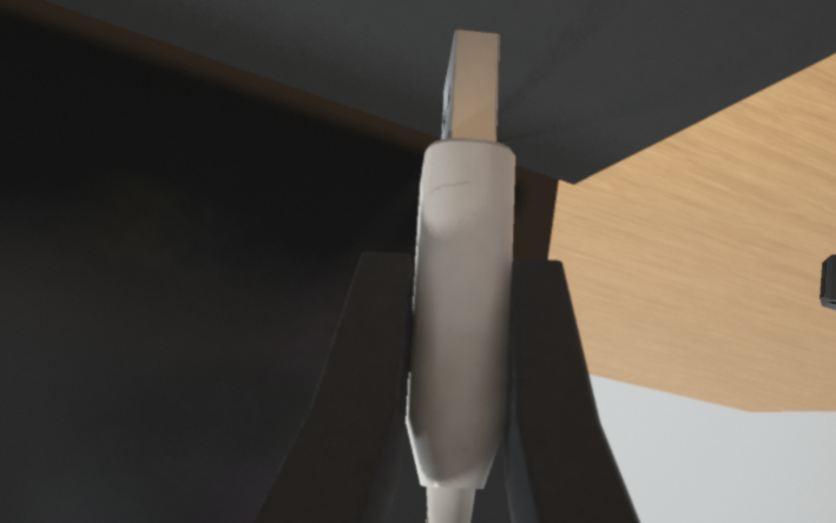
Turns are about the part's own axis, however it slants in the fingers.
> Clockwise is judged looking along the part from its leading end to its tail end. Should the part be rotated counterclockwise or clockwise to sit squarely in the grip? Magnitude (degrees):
6° clockwise
